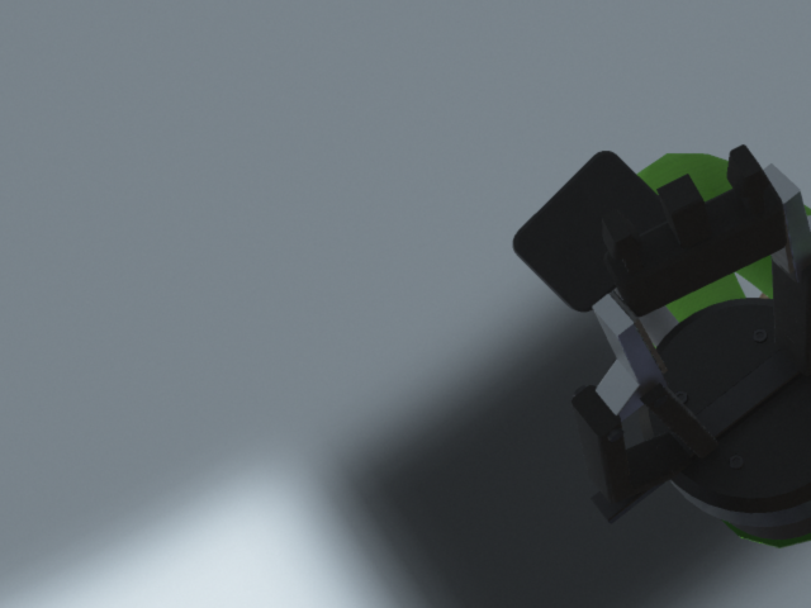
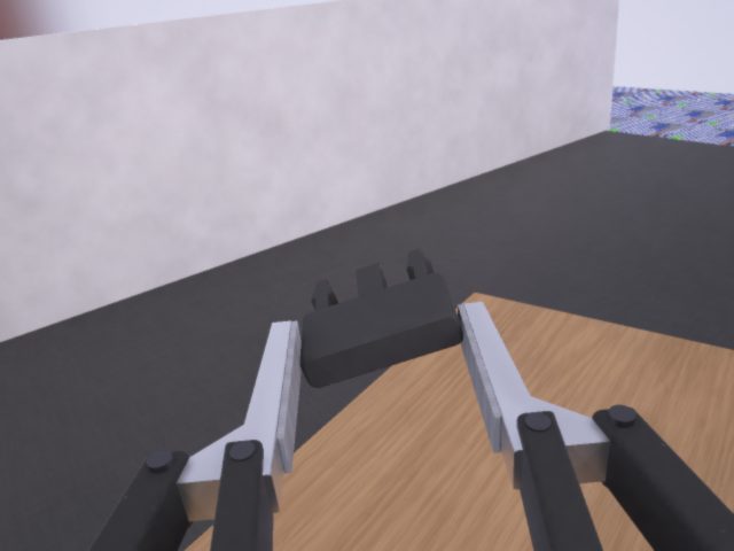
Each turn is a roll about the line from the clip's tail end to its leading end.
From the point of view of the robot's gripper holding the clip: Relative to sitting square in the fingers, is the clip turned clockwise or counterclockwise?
counterclockwise
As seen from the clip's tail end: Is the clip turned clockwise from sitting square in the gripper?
no
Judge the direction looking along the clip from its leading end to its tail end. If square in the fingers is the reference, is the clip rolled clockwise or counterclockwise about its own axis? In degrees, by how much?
13° clockwise
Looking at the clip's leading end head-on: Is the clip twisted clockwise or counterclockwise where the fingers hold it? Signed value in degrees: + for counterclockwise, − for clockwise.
-13
